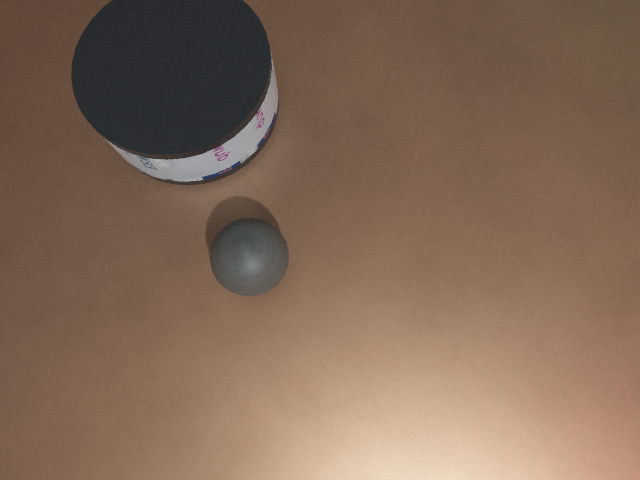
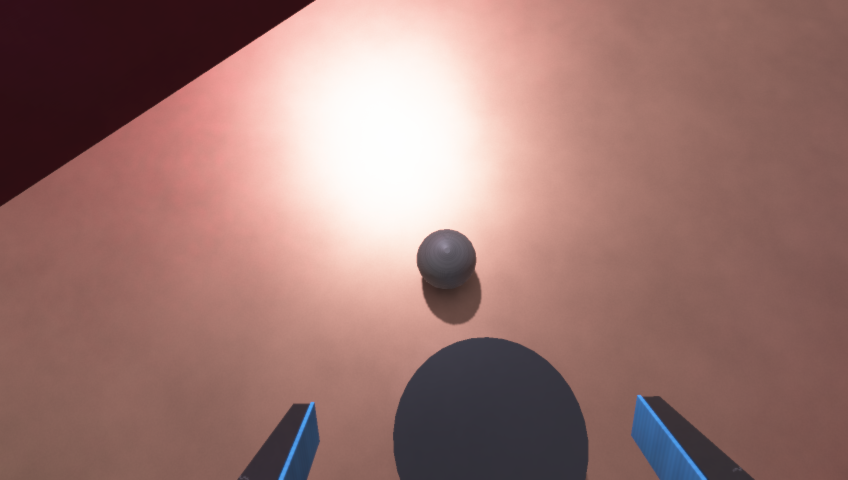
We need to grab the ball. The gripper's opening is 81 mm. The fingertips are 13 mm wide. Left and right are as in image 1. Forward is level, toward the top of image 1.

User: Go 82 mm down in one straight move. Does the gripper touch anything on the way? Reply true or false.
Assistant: true
